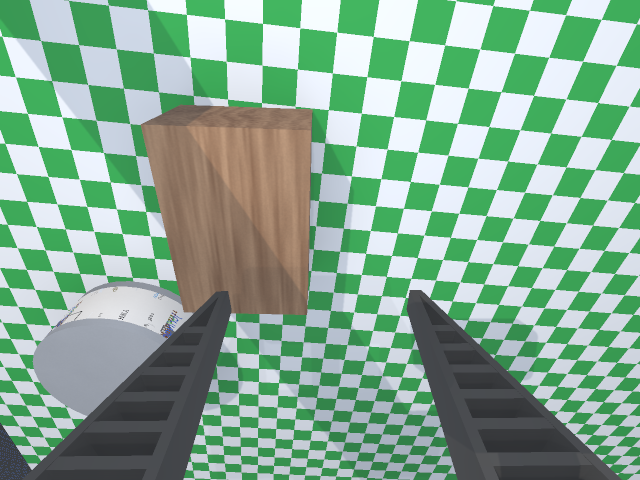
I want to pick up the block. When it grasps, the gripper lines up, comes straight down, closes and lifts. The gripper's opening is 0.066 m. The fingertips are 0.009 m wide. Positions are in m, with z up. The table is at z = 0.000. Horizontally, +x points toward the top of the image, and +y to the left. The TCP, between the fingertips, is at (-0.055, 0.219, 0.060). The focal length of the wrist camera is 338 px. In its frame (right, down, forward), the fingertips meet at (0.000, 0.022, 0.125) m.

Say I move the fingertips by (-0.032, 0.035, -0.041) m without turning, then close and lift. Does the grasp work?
No

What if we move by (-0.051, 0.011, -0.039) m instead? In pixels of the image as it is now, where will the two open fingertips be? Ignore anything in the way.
(238, 323) and (359, 323)

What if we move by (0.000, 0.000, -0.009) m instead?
(235, 285) and (402, 284)

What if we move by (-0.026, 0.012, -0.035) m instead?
(228, 293) and (360, 292)

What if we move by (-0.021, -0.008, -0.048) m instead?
(270, 271) and (396, 270)

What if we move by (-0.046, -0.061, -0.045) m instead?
(369, 309) and (488, 308)

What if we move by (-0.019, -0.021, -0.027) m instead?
(293, 291) and (434, 290)

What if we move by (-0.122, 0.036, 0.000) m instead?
(195, 468) and (314, 467)
